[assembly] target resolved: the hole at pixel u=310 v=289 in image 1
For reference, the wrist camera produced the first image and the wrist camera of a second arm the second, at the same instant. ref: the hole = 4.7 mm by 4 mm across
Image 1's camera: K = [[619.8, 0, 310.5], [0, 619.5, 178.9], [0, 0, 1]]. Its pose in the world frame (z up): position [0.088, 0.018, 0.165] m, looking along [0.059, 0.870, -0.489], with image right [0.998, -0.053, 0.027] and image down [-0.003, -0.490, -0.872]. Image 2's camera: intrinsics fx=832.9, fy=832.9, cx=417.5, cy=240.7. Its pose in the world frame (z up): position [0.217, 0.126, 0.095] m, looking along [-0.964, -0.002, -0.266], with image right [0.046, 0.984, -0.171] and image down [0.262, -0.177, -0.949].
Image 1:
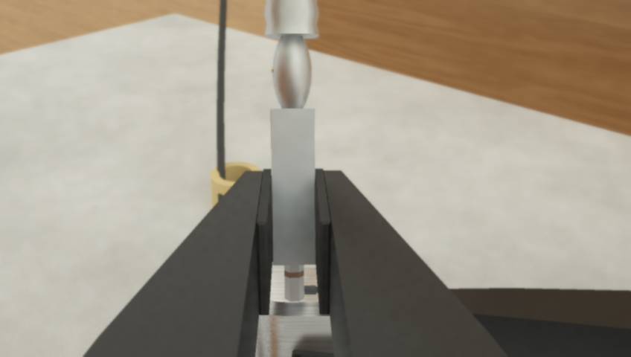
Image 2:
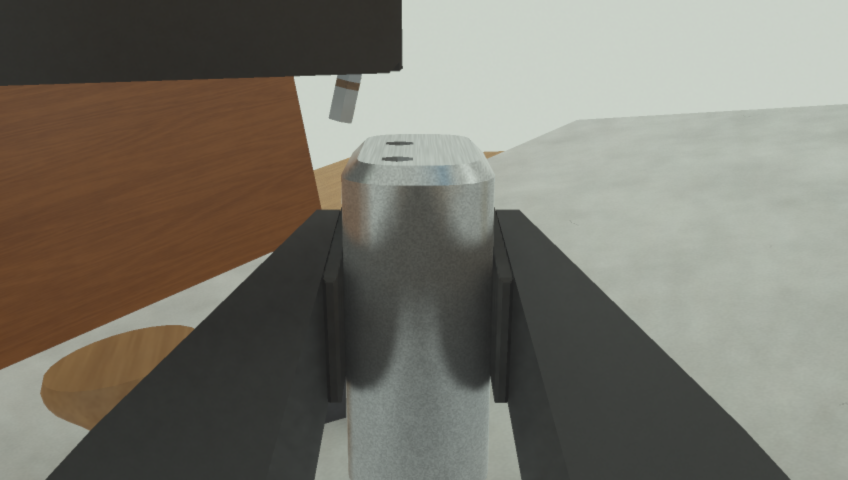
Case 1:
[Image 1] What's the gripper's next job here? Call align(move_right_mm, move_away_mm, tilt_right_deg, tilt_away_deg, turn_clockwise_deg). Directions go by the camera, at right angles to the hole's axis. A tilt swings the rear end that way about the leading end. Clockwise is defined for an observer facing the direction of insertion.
align(3.3, 8.9, 0, -13, 2)
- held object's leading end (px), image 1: (294, 298)
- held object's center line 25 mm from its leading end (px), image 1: (293, 178)
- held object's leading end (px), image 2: (340, 120)
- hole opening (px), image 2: (399, 143)
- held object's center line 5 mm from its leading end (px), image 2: (347, 87)
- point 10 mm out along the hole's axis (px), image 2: (399, 73)
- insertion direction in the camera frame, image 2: [0.00, 0.97, 0.25]
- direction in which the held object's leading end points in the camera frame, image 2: [-0.23, 0.95, 0.23]
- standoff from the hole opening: 3.0 mm
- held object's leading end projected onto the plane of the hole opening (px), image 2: (340, 140)
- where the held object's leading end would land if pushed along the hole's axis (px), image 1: (294, 311)
